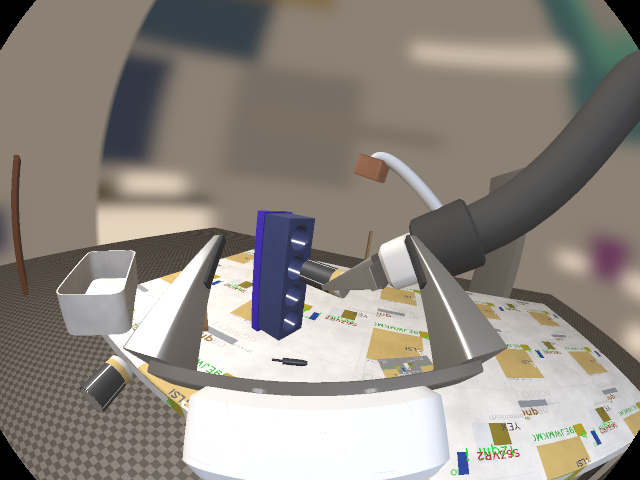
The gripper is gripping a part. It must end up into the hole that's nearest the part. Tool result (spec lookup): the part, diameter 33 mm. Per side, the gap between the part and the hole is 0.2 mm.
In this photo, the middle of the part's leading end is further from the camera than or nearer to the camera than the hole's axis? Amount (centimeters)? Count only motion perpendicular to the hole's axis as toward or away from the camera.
Unclear from this view: somewhere between 0.10 cm further and 1.10 cm further. A closer look or another angle would help.
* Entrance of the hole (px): (297, 268)
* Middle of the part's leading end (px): (307, 271)
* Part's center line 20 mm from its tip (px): (319, 275)
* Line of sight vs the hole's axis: 54 deg
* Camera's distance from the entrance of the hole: 31.2 cm
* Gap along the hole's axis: 1.26 cm
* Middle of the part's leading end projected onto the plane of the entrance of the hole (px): (300, 268)
